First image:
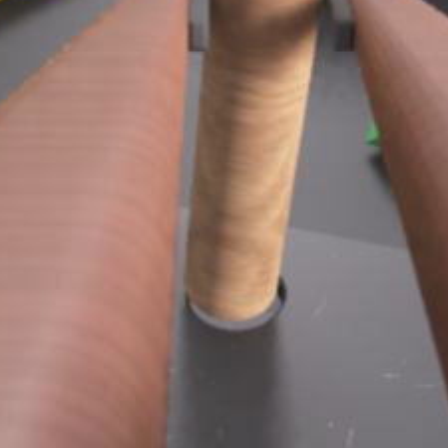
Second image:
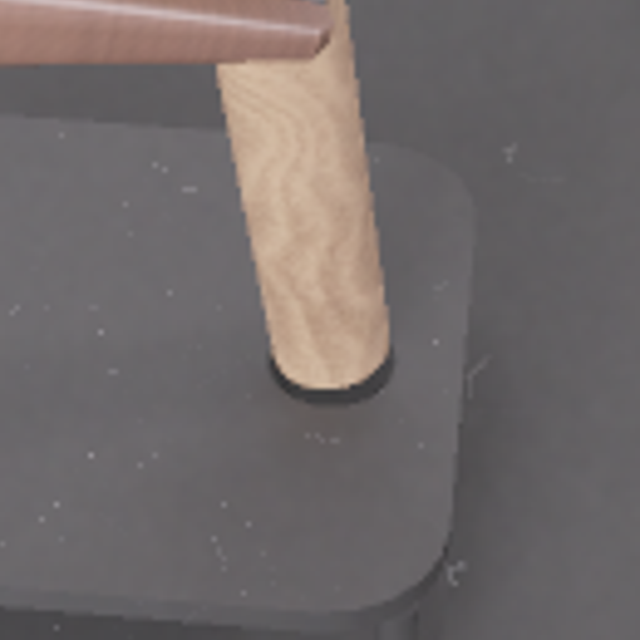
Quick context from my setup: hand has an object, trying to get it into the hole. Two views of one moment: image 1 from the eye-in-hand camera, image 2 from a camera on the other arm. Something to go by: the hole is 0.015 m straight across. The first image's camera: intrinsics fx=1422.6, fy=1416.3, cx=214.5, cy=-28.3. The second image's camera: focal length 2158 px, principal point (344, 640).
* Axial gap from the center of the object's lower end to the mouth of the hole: 2.2 mm
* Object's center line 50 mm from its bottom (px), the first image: (257, 54)
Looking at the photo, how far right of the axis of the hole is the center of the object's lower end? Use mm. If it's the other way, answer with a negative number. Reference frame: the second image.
-0.1
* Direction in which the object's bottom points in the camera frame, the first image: [-0.07, 0.76, 0.65]
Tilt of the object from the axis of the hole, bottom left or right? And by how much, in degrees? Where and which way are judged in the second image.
Right, 7°
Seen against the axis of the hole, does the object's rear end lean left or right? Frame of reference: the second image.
Left
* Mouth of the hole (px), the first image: (235, 292)
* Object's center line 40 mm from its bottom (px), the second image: (291, 107)
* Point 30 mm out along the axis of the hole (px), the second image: (334, 174)
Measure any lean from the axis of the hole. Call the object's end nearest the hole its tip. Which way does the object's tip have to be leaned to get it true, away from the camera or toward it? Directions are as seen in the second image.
Toward
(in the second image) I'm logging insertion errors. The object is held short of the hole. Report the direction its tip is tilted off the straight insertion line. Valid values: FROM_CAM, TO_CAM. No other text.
FROM_CAM
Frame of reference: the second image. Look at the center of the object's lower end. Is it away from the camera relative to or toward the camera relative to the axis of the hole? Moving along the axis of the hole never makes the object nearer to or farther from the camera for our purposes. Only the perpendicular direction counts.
Away
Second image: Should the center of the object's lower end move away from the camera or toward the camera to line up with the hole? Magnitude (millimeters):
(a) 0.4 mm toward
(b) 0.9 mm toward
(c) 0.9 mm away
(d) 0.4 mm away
b
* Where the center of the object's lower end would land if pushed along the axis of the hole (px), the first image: (230, 291)
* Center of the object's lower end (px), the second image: (331, 343)
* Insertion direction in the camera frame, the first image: [0.00, 0.84, 0.54]
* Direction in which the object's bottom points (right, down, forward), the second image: [0.10, 0.54, 0.84]
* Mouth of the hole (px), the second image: (331, 360)
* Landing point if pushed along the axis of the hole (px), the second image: (330, 356)
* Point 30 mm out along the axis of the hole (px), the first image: (237, 146)
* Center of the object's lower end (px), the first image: (230, 281)
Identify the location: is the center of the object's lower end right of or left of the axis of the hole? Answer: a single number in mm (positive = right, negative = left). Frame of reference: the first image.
-0.9
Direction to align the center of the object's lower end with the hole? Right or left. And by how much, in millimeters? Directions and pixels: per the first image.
Right, 0.9 mm
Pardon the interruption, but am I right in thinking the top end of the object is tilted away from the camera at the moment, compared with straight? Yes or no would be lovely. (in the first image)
No
